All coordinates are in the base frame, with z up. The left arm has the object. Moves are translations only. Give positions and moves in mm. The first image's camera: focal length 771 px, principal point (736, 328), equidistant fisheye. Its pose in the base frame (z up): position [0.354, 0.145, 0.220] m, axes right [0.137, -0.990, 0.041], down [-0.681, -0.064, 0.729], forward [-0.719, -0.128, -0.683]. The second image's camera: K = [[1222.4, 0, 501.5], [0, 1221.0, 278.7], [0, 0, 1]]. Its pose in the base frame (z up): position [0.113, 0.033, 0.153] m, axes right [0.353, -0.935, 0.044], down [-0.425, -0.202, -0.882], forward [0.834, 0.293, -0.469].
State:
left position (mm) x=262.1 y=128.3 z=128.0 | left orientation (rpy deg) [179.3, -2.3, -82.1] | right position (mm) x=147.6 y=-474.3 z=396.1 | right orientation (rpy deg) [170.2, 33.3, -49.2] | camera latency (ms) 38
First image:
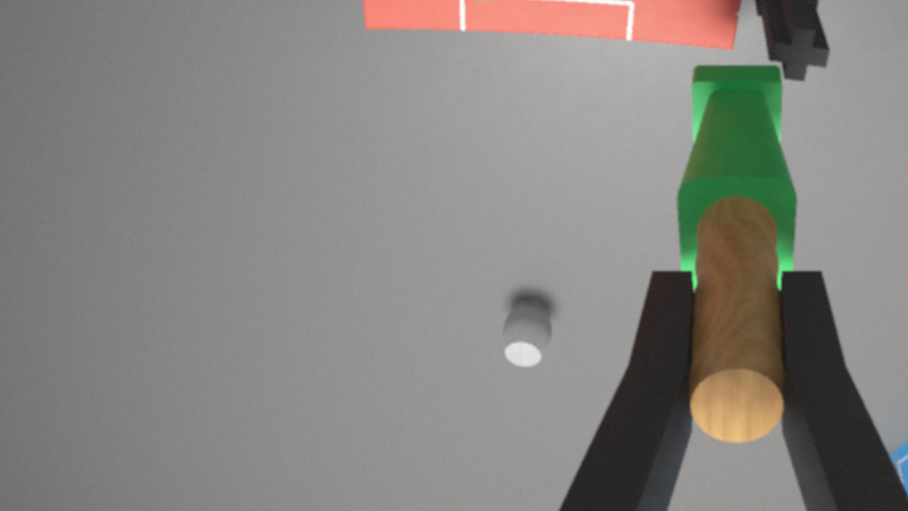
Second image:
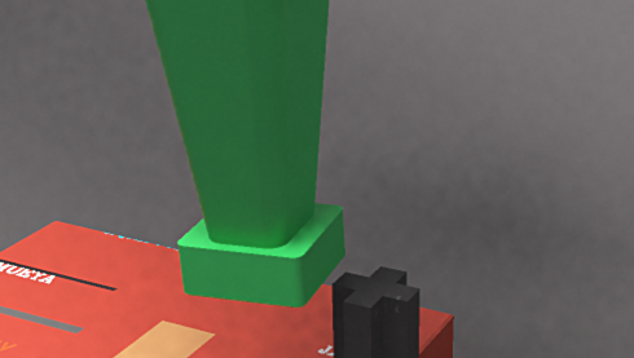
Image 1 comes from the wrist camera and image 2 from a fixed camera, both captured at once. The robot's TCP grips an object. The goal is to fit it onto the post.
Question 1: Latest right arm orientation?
[170.2, 33.3, -49.2]
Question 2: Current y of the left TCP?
128.3 mm
